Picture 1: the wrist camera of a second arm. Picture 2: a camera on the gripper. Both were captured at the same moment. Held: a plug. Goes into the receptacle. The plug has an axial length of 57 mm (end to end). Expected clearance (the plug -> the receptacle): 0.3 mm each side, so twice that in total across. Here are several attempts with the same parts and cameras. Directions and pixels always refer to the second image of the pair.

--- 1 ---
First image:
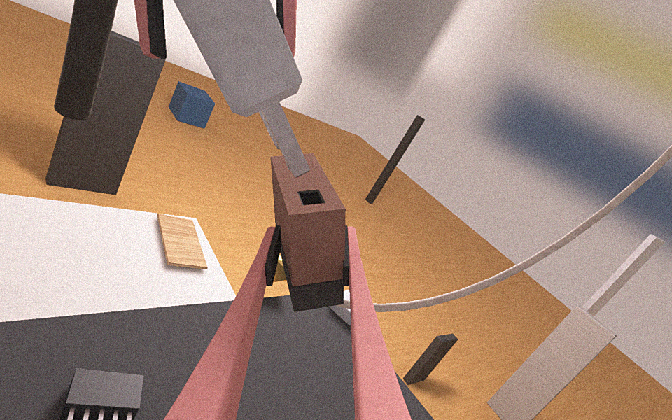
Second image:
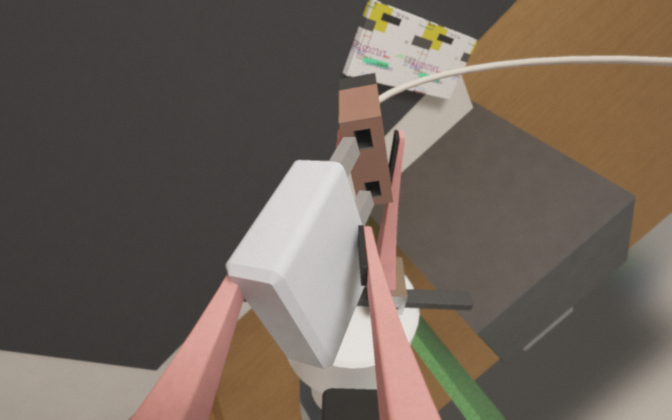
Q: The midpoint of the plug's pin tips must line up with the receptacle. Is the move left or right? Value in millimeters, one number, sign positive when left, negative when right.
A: -2.9
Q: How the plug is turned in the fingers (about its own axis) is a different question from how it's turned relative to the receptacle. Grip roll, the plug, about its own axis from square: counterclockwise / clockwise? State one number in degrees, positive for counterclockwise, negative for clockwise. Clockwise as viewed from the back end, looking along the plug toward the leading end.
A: 16
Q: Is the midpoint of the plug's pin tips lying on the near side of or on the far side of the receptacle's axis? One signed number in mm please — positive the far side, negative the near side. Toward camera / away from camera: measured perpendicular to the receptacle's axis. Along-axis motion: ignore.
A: -2.3
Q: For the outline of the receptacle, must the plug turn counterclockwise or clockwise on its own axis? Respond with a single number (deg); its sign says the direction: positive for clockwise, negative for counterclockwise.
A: 4
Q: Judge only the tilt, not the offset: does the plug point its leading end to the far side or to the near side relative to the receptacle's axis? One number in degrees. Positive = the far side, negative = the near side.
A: -2
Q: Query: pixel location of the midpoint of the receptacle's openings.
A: [368, 166]

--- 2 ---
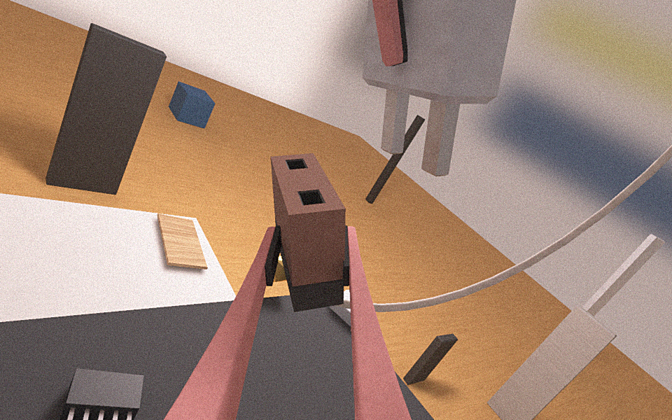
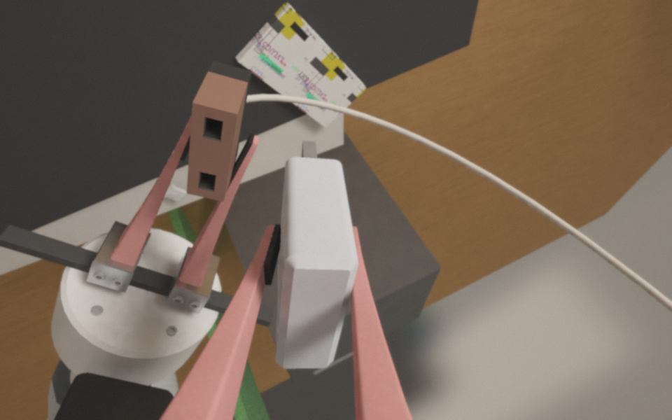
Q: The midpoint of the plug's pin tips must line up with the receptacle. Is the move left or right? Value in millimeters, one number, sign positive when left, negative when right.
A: 31.4
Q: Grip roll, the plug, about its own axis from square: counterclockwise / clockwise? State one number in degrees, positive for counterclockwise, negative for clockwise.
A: -8
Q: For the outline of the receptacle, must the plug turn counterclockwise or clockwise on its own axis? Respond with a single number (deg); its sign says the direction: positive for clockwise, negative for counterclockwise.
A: 9
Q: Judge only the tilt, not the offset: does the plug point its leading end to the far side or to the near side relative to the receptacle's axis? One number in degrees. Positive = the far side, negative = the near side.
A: 5
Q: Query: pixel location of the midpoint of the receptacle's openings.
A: [209, 157]

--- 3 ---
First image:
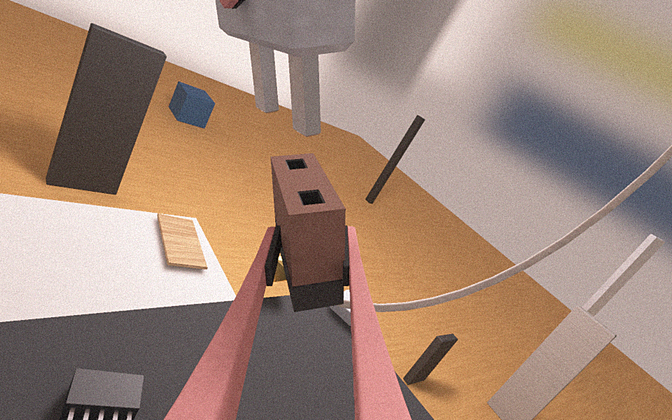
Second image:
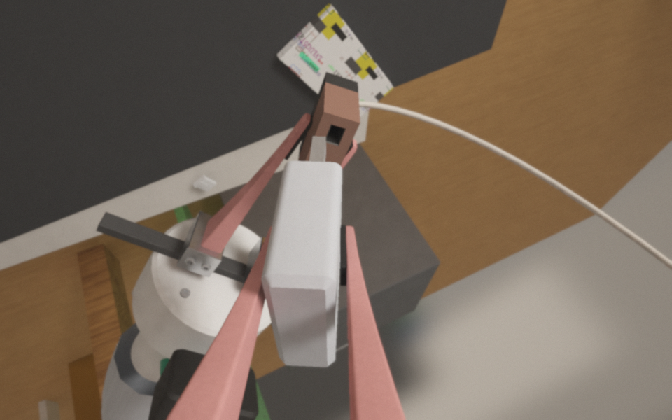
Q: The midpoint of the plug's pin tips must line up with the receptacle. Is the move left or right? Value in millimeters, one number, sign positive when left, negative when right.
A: -1.4
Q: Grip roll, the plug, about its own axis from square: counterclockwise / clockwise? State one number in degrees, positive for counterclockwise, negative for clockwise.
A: 0
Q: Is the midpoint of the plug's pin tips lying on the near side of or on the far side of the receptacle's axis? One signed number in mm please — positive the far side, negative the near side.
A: -6.4
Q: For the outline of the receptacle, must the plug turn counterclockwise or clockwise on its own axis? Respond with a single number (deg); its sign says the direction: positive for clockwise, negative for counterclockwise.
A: 19
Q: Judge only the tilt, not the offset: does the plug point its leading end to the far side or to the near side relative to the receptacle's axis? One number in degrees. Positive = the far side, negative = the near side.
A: -2
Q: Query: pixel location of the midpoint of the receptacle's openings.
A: [325, 158]

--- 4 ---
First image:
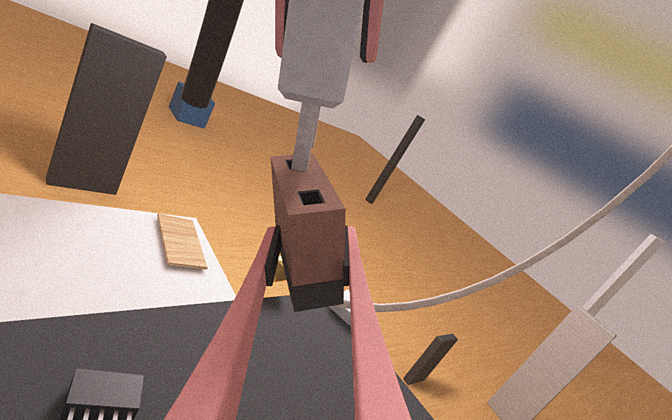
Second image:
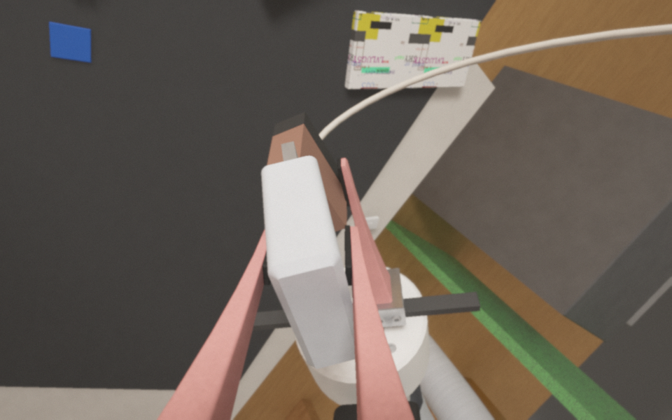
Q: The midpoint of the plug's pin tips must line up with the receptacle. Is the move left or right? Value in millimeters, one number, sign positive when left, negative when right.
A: -4.8
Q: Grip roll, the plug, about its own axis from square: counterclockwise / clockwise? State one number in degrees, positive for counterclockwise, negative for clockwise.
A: 10
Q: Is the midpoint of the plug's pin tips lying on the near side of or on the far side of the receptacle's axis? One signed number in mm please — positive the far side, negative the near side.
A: -12.4
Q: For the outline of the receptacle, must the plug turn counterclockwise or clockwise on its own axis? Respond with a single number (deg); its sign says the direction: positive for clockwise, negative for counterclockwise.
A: -16
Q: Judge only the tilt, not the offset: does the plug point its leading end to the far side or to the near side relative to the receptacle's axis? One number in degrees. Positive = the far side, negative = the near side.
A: 5
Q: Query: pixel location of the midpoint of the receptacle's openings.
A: [309, 201]

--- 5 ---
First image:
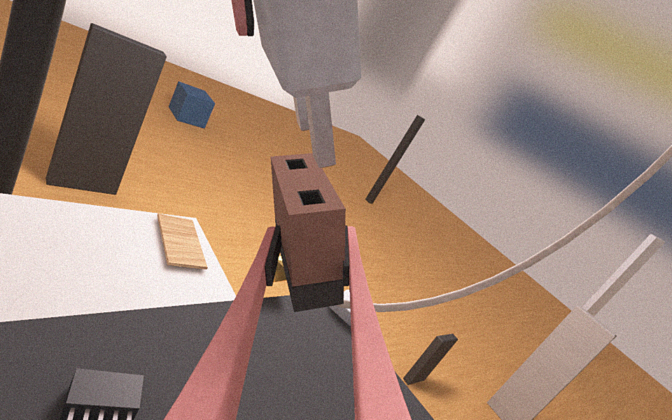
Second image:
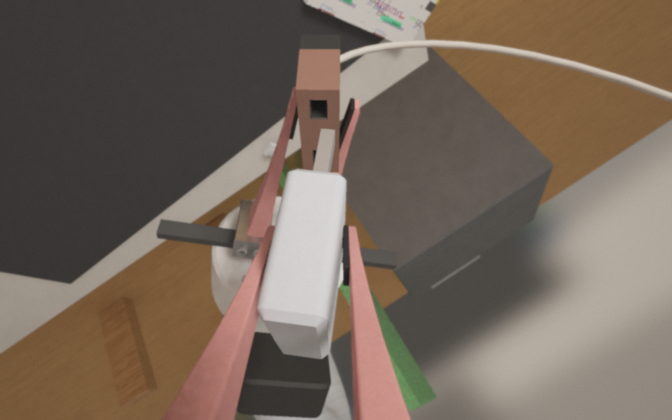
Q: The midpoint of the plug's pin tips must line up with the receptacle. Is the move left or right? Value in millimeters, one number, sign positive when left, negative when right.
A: 3.3
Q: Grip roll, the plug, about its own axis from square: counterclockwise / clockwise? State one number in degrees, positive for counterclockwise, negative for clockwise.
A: 0
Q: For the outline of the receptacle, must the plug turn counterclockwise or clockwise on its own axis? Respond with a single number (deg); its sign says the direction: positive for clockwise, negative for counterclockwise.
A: 0
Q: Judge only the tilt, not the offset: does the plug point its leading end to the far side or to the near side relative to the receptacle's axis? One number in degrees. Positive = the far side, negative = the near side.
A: -6
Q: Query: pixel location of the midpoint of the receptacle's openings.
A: [319, 135]
